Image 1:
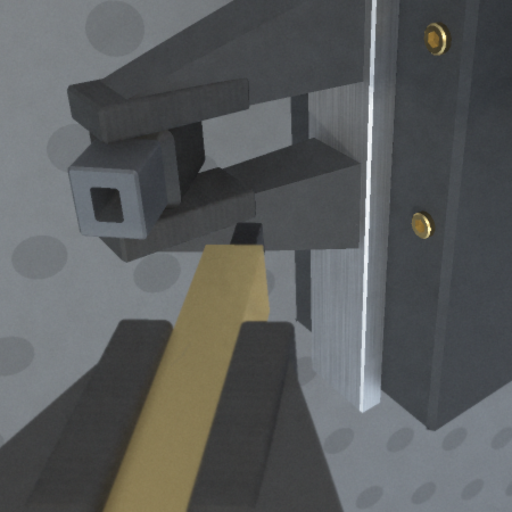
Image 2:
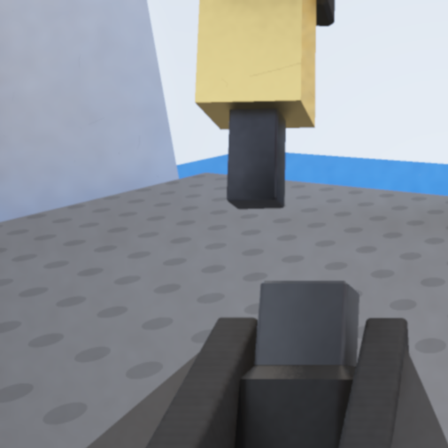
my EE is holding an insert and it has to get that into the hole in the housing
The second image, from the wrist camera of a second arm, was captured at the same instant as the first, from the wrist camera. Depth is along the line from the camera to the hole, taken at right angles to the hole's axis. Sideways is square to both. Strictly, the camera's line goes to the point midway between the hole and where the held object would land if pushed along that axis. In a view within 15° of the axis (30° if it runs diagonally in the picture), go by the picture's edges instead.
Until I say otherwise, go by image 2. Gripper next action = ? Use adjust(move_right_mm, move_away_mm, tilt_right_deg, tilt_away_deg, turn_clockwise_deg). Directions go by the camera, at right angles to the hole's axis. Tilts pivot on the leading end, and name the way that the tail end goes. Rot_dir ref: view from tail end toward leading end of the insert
adjust(6.6, 19.6, 3, 2, 2)
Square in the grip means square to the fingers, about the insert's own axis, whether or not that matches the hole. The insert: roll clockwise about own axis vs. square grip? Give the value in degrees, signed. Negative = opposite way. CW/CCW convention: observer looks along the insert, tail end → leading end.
0
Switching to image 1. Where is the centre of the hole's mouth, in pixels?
(107, 205)
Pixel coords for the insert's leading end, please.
(251, 237)
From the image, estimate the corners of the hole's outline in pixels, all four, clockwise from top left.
(89, 186), (118, 188), (124, 223), (95, 221)
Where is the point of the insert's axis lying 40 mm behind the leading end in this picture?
(175, 490)
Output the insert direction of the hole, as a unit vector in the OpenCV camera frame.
[0.04, -0.52, 0.86]
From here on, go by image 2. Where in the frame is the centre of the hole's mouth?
(312, 286)
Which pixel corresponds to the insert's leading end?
(256, 204)
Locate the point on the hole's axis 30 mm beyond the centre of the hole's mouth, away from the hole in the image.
(324, 75)
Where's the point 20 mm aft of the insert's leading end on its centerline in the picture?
(260, 16)
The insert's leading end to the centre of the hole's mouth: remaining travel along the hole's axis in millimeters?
4.7 mm
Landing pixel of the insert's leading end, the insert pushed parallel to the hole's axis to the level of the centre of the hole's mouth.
(252, 251)
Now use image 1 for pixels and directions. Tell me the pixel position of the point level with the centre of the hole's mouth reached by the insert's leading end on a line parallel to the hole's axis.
(258, 219)
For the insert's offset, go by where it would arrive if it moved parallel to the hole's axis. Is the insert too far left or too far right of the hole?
right
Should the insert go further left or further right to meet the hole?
left
